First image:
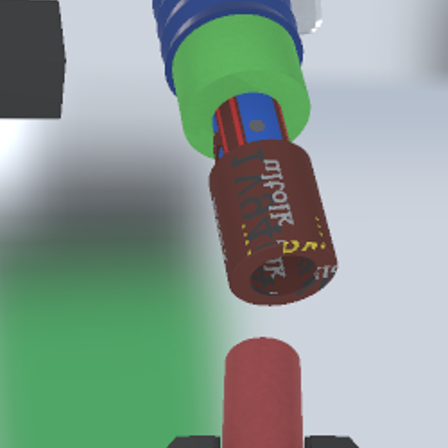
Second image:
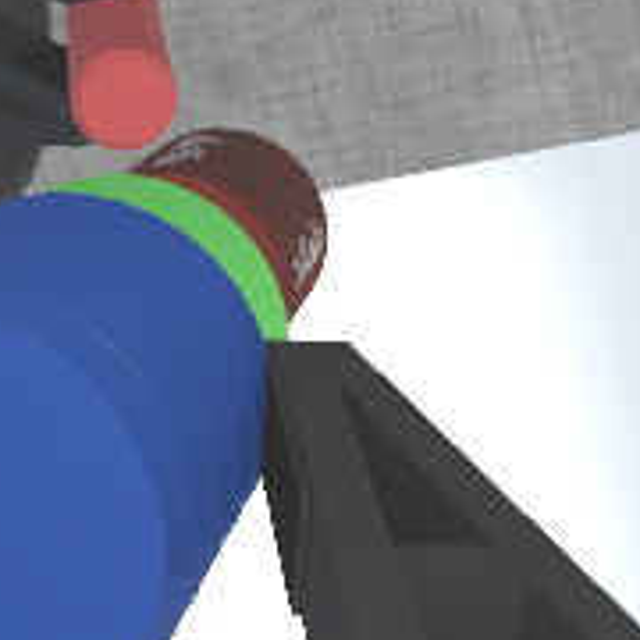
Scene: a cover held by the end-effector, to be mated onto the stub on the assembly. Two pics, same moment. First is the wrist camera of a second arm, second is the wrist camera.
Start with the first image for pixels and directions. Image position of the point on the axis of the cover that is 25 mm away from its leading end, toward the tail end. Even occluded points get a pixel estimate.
(256, 157)
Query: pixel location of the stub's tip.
(262, 359)
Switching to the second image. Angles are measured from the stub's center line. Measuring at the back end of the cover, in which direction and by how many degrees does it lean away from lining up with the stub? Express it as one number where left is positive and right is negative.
+14.8°
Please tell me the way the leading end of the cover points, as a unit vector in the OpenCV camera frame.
[0.31, -0.22, 0.92]
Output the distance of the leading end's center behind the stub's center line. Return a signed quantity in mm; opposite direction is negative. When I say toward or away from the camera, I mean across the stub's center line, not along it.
4.1
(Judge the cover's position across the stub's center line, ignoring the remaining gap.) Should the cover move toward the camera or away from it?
toward
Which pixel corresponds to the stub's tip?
(124, 103)
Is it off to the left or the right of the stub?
right
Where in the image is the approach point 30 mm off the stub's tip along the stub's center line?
(139, 218)
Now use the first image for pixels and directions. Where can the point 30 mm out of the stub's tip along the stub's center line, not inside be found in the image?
(262, 226)
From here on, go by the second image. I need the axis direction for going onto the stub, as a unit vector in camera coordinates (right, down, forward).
[0.02, -0.38, 0.92]
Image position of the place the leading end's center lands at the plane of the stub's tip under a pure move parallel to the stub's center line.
(199, 129)
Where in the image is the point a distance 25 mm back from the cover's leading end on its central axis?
(154, 304)
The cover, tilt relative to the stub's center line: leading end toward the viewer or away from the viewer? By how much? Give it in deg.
12.4° away
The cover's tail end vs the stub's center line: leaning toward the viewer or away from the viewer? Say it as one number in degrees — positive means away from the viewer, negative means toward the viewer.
-12.4
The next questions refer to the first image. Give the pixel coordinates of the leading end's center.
(283, 276)
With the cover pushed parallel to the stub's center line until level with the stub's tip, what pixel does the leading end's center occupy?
(286, 394)
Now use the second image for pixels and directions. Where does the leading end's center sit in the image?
(223, 231)
